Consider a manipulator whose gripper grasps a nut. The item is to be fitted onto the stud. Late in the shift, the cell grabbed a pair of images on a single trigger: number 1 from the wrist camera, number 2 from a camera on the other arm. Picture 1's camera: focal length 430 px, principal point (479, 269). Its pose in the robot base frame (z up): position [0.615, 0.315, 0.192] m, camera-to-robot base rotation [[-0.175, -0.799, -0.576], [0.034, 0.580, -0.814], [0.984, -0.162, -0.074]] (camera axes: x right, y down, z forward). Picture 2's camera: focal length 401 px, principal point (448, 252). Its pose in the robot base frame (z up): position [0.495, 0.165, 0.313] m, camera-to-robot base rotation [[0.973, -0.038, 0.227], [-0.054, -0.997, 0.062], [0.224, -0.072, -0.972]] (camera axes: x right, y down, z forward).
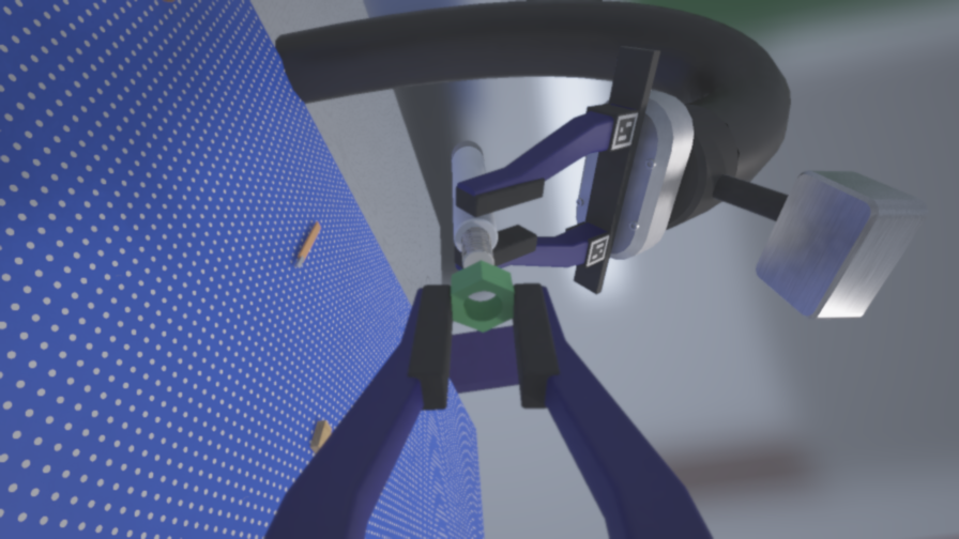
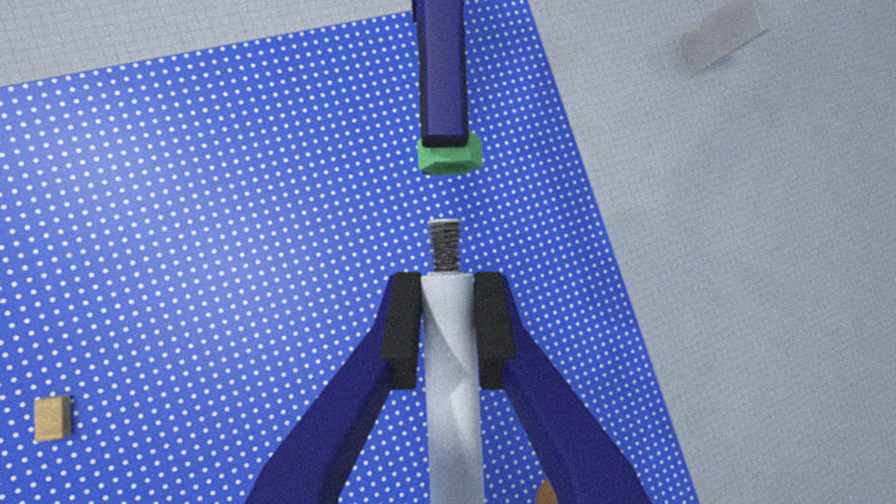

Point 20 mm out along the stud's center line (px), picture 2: (441, 163)
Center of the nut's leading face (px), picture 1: (481, 286)
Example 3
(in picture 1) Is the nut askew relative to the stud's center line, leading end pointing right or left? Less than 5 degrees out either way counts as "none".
none
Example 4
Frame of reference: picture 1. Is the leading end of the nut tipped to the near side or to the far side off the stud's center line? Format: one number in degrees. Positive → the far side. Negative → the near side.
-1.2
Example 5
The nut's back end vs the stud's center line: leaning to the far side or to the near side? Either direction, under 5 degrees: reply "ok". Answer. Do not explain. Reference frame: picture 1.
ok
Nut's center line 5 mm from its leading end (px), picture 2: (450, 154)
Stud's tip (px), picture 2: (444, 220)
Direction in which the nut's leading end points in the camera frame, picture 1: [-0.05, -0.59, 0.80]
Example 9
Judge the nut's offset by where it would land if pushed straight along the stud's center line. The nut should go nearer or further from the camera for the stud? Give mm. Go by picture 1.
Further, 3.3 mm.
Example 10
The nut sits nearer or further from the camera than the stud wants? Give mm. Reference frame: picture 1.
Nearer, 3.3 mm.
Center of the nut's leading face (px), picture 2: (451, 168)
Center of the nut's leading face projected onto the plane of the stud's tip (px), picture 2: (453, 220)
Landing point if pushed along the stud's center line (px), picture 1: (478, 256)
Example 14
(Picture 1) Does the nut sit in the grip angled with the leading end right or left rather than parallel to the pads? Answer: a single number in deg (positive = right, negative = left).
-2.5
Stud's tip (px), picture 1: (478, 264)
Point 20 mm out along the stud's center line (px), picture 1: (482, 298)
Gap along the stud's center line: 17.9 mm
